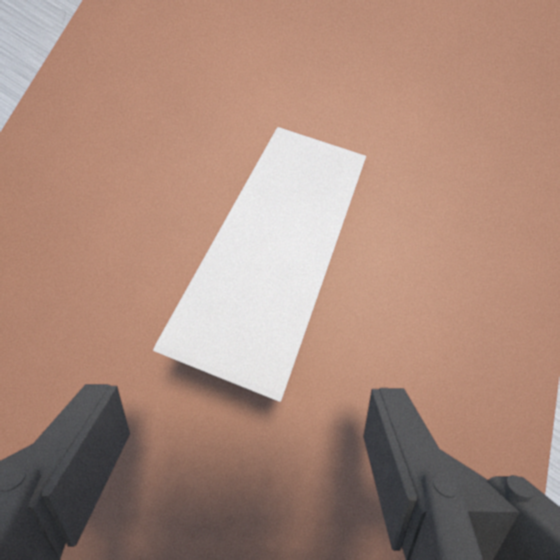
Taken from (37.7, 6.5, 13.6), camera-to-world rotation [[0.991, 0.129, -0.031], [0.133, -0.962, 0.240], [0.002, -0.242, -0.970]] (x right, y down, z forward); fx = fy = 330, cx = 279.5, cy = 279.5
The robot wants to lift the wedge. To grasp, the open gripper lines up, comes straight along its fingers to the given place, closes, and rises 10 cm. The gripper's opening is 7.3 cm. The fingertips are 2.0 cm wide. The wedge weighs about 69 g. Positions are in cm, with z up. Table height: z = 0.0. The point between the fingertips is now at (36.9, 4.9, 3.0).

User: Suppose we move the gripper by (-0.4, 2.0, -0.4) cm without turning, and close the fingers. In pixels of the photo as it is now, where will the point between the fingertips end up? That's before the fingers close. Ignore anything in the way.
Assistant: (244, 342)

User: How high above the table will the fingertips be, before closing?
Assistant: 2.6 cm

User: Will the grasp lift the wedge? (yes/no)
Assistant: yes

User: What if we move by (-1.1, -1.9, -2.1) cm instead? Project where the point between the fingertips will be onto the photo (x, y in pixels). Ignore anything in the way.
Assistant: (212, 456)
